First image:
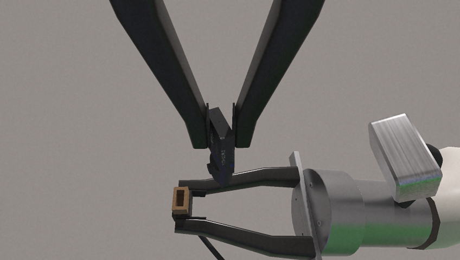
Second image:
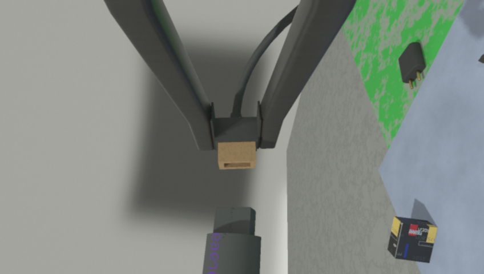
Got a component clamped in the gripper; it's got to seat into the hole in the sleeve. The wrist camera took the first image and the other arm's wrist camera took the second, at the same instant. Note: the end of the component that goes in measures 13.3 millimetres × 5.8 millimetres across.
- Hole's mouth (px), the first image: [180, 197]
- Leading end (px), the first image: [221, 179]
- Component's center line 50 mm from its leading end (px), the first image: [220, 133]
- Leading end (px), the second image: [235, 208]
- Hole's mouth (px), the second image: [237, 165]
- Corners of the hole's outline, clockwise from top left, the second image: [223, 163], [250, 162], [250, 166], [224, 167]
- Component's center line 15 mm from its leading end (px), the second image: [232, 253]
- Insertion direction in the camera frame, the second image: [-0.03, -0.90, 0.43]
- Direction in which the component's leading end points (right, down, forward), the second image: [0.07, -0.90, 0.43]
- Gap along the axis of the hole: 28.8 mm
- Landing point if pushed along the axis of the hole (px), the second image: [234, 136]
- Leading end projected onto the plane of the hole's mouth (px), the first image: [222, 195]

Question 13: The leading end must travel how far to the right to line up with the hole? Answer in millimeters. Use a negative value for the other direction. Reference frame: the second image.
1.1

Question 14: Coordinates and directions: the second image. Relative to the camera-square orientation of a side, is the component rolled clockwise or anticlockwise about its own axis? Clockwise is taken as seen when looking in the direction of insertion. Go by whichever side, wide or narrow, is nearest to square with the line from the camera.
Anticlockwise

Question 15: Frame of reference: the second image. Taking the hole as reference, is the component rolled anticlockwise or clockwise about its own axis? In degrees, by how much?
Anticlockwise, 21°

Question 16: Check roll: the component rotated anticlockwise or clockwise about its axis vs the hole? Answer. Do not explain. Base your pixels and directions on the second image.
Anticlockwise

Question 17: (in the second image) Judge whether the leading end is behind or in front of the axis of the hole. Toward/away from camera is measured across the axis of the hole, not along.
In front

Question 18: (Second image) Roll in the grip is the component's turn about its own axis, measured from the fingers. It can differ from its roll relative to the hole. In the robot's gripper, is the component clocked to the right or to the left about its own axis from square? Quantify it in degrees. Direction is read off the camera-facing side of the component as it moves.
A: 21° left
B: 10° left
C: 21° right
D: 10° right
A
